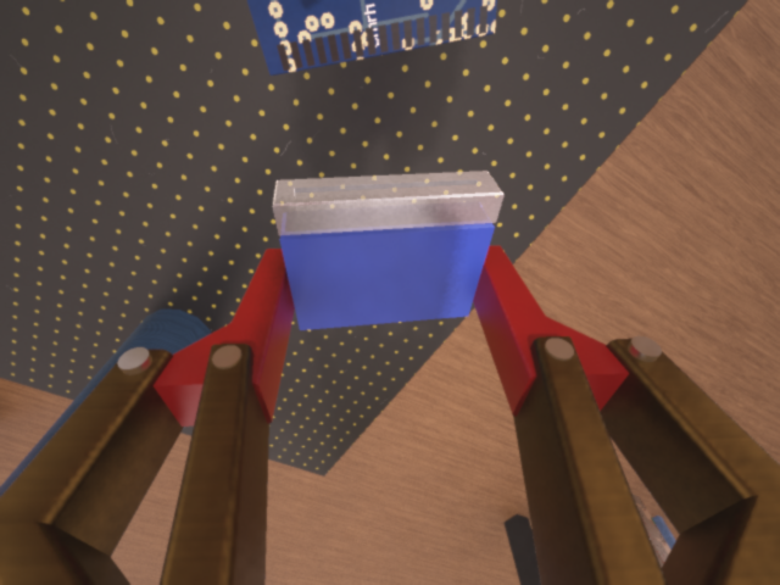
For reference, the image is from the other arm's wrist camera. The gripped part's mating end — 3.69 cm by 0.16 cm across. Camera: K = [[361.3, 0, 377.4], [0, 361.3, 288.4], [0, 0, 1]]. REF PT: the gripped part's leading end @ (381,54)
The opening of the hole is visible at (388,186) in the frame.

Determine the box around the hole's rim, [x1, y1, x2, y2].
[294, 179, 479, 193]

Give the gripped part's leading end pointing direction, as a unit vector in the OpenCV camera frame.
[0.13, 0.70, 0.70]

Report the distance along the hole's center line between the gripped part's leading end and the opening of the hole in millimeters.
22.0 mm

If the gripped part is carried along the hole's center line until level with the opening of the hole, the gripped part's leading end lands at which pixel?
(379,178)

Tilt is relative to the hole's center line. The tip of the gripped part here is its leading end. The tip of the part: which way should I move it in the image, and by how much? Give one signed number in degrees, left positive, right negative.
9°

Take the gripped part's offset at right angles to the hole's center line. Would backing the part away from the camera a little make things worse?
Yes

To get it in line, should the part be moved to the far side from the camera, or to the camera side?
To the camera side, 3.2 mm.

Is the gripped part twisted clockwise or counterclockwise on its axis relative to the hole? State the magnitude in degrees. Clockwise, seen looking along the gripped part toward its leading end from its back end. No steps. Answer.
0 degrees
